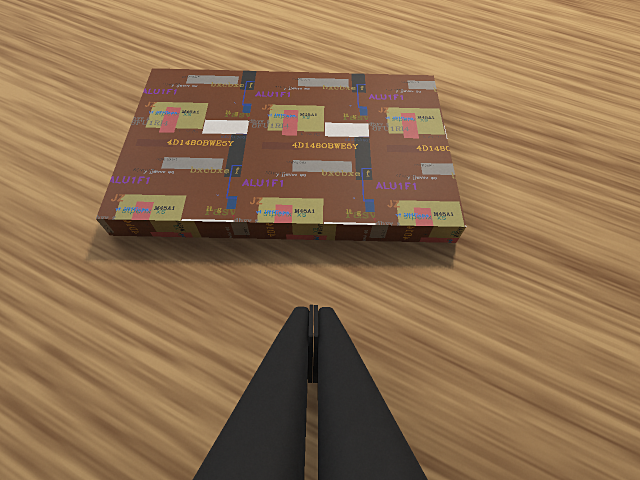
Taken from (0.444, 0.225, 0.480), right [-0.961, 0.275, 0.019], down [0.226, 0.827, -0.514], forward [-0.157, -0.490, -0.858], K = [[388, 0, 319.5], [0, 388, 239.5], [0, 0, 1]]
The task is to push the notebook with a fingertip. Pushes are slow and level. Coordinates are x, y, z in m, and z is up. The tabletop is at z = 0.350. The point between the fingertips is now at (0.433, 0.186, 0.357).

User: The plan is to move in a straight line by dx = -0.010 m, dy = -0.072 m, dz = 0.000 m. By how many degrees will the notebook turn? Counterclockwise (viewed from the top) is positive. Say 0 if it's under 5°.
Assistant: 0

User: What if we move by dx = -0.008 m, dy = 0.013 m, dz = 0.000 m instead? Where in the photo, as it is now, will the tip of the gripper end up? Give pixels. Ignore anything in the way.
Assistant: (349, 356)
